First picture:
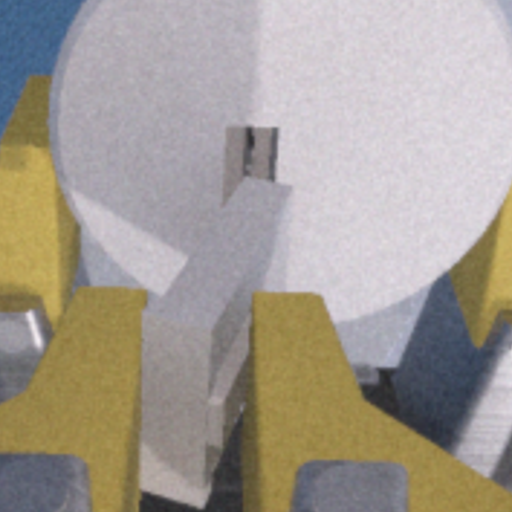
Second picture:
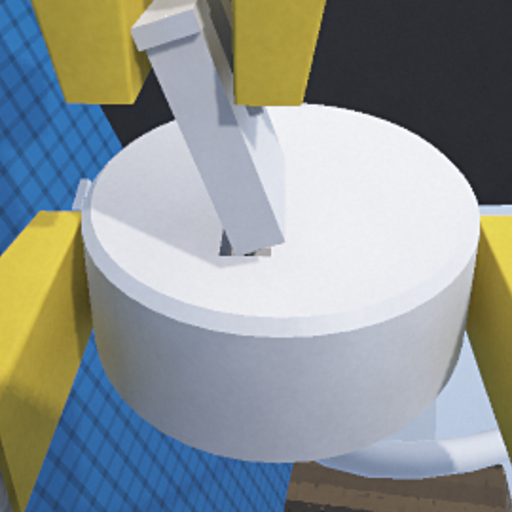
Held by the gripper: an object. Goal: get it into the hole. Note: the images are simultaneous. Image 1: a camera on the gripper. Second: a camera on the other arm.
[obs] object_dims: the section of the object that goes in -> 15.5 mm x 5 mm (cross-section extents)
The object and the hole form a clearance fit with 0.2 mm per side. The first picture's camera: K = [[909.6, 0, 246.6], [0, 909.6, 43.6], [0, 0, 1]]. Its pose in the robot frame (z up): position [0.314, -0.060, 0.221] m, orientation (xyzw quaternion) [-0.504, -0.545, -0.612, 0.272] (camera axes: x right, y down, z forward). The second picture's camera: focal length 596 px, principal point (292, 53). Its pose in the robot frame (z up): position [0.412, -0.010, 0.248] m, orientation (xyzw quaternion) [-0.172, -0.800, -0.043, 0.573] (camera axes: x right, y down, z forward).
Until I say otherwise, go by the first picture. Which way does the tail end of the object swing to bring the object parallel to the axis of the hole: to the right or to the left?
right

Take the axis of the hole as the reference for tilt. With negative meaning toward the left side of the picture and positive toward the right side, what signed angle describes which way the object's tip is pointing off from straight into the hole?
+19°

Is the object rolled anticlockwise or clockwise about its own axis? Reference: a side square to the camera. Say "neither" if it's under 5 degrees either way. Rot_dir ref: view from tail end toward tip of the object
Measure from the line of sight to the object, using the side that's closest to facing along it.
anticlockwise

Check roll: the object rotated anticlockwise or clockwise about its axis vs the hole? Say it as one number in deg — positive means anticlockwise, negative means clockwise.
0

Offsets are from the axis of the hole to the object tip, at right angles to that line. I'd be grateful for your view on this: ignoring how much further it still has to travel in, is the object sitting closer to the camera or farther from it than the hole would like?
farther

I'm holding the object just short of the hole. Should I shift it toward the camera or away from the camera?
I should shift it toward the camera.

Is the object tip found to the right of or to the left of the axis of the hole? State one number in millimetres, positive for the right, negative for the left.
1

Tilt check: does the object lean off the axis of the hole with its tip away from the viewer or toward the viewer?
away

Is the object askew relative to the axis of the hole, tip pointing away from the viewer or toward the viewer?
away
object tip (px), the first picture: (265, 247)
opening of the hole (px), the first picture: (248, 196)
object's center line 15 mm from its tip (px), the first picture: (215, 337)
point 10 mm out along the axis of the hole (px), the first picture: (251, 250)
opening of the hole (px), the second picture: (249, 210)
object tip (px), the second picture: (264, 204)
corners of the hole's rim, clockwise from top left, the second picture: (232, 174), (273, 174), (270, 256), (218, 256)
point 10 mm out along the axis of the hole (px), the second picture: (248, 133)
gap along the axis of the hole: 3 mm
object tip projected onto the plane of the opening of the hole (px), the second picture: (264, 231)
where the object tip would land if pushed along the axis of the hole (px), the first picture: (264, 229)

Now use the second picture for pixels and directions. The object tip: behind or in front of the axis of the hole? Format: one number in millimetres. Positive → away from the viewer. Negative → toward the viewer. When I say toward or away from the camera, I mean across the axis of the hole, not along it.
-4

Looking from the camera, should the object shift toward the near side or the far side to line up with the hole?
Far side
